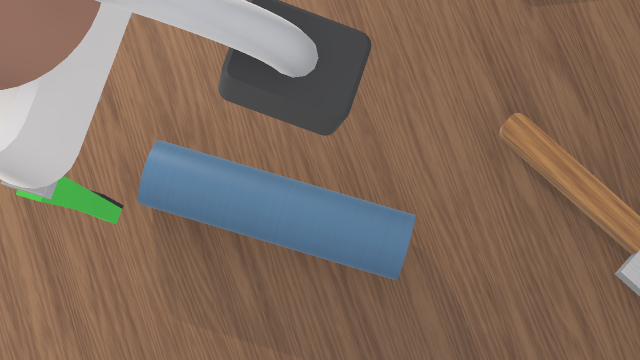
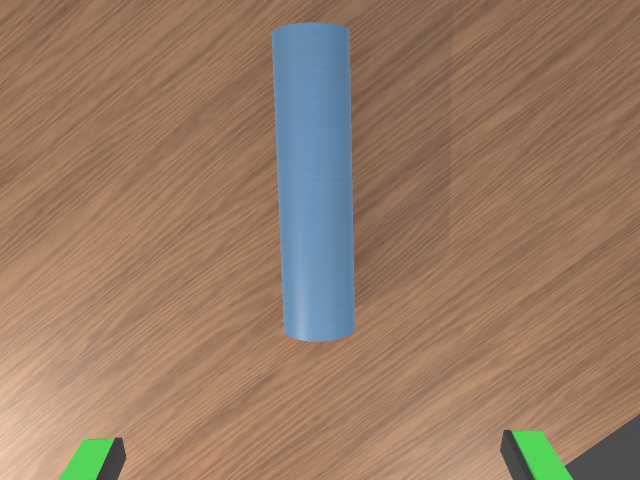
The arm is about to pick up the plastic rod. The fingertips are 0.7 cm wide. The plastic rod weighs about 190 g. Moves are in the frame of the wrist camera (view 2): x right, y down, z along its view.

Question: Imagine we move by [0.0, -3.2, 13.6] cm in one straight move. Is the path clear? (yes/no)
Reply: yes

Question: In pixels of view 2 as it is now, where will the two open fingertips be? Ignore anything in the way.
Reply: [228, 272] and [403, 270]

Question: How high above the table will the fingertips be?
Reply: 4.5 cm
